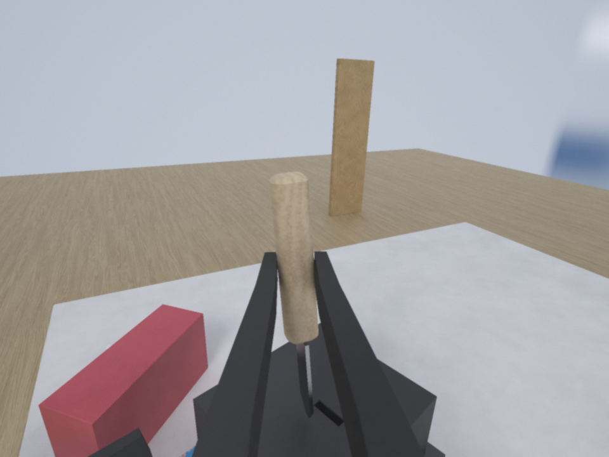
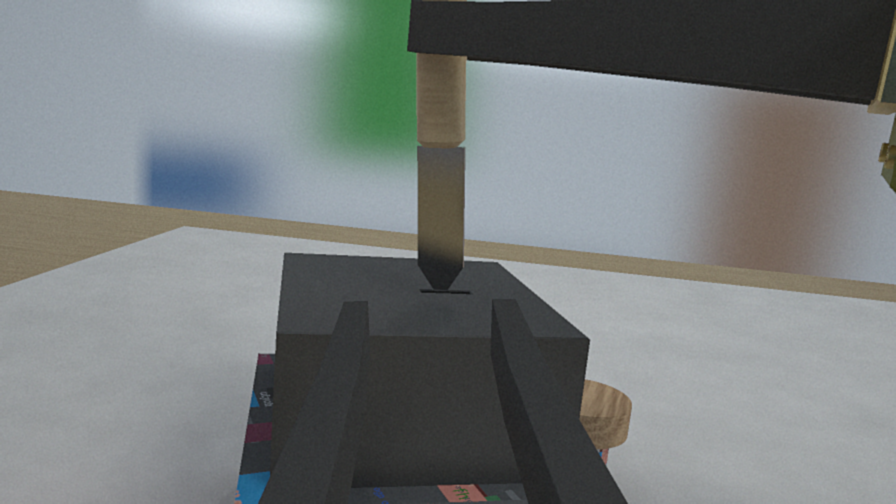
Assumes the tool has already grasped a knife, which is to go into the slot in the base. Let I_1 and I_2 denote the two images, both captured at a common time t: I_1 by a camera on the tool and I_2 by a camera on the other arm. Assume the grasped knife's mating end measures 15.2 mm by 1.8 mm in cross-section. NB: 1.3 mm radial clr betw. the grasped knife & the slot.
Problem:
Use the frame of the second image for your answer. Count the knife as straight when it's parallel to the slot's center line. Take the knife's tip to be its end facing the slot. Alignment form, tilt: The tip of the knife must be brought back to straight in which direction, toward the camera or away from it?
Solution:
The tip must be brought back 3.3° toward the camera.
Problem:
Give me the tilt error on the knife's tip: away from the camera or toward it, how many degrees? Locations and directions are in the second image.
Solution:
Away from the camera, 3.3°
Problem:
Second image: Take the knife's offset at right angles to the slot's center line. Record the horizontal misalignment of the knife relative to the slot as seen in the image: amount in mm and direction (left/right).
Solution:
2 mm left
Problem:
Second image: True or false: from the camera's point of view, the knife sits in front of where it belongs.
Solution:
True
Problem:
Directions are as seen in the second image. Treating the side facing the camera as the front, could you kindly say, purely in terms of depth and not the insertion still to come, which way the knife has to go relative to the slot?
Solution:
Toward the back
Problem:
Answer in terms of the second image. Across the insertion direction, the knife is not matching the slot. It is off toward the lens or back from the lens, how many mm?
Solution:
Toward the lens, 12 mm.
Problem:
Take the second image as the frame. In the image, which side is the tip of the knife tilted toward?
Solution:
Right
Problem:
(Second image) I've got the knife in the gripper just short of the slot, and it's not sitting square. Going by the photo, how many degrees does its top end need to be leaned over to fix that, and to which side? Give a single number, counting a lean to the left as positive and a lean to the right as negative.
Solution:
-4.7°
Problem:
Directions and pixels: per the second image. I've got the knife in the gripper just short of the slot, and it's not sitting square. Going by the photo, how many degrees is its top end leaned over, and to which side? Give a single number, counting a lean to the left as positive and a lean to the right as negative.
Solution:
4.7°
